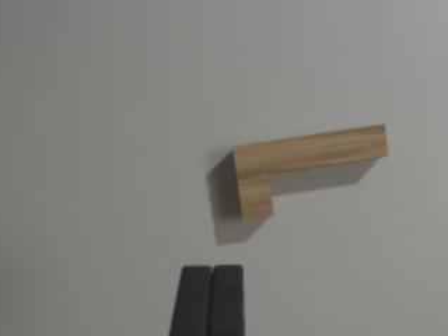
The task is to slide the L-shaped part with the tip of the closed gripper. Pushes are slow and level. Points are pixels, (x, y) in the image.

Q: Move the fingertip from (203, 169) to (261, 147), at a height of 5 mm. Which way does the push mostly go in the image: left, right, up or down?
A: right

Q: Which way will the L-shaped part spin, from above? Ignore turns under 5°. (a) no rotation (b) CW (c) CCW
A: b
